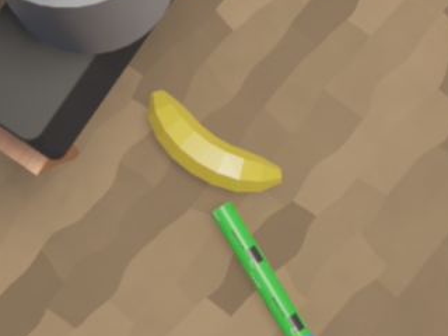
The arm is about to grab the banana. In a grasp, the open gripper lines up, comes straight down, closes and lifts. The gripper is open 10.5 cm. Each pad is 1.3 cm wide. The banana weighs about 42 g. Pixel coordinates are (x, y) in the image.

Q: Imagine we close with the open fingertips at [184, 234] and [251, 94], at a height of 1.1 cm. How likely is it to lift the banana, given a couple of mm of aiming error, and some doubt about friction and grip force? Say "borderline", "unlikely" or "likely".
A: borderline
